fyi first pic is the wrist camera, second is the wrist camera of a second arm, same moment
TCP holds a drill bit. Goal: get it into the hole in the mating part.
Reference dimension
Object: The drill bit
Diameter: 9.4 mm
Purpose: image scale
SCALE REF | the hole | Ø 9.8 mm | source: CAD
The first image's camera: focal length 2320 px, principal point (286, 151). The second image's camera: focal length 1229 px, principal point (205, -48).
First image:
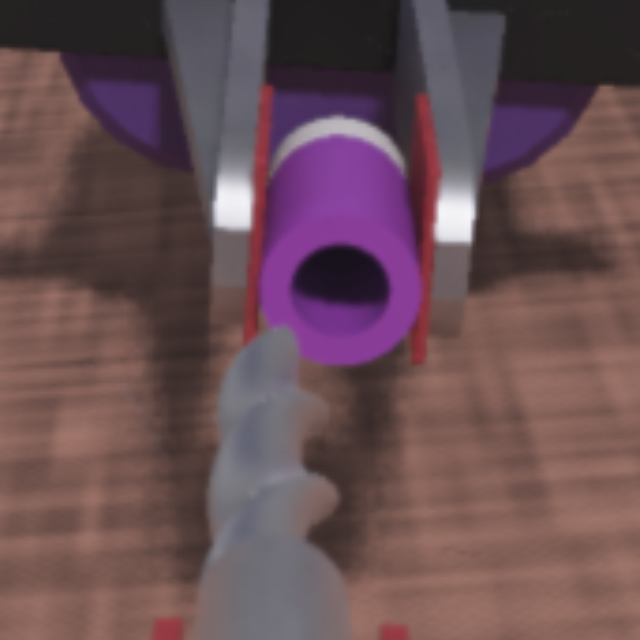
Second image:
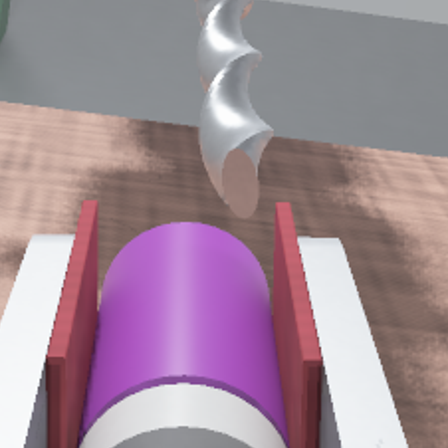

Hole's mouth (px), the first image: (340, 290)
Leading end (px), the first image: (273, 377)
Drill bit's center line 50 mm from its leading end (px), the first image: (273, 558)
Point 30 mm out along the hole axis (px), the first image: (343, 411)
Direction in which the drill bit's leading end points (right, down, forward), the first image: [-0.01, -0.14, 0.99]
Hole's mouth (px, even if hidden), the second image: (185, 301)
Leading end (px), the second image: (240, 183)
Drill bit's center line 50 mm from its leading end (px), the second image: (226, 20)
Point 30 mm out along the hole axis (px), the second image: (186, 185)
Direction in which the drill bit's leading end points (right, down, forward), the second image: [0.02, 0.32, -0.95]
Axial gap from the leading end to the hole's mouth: 26.9 mm
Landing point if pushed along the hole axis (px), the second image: (251, 287)
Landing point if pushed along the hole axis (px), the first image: (278, 272)

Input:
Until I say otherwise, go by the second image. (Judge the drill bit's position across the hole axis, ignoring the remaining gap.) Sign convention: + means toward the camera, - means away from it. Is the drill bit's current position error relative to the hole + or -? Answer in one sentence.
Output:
The error is +.

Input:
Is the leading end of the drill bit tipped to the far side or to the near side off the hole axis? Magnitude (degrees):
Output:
Far side, 9 degrees

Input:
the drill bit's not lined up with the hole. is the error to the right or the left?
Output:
to the right

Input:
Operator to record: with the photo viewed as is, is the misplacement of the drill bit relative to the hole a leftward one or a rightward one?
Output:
Rightward
